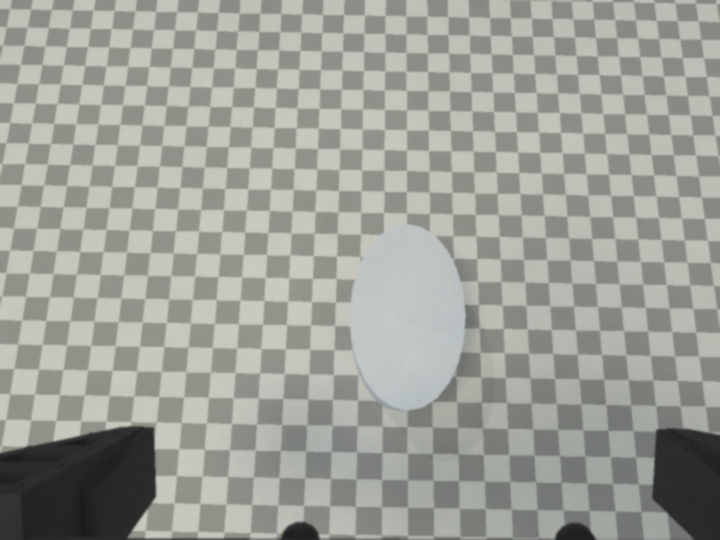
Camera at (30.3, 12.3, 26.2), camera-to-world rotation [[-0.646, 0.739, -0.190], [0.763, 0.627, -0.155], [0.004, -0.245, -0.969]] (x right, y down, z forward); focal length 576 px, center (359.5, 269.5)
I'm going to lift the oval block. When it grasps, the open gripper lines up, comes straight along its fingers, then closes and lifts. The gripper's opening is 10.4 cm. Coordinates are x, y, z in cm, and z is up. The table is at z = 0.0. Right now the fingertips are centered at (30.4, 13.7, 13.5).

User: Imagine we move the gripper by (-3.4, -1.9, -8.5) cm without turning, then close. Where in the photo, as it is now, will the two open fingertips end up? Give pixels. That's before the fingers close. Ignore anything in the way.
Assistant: (264, 334) and (547, 335)

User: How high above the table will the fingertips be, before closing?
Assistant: 5.0 cm

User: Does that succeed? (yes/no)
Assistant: no
